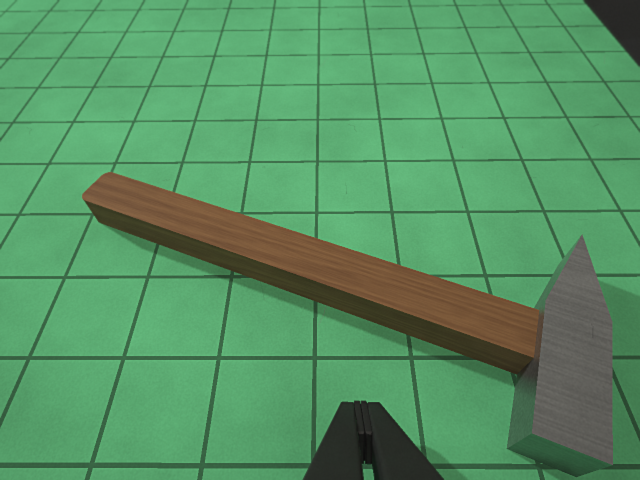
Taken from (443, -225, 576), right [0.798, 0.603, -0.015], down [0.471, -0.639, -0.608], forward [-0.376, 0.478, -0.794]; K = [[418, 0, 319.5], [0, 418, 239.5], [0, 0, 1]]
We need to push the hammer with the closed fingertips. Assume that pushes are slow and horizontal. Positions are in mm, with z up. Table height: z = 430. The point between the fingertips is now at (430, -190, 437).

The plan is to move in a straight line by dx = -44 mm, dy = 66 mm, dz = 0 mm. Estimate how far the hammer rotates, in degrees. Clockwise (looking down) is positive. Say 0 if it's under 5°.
30

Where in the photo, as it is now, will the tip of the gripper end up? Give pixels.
(360, 222)

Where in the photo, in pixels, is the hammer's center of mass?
(518, 342)
